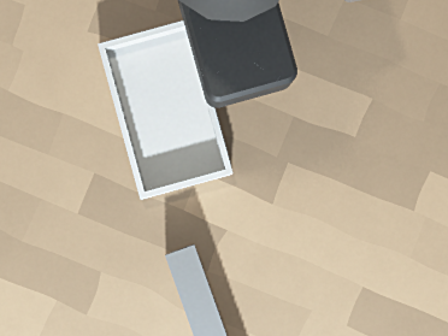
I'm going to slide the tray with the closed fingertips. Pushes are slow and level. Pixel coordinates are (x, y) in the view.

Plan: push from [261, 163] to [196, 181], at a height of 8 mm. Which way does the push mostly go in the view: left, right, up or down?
left

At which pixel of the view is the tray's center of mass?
[165, 110]

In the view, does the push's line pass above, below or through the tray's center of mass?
Below it

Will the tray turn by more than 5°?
Yes
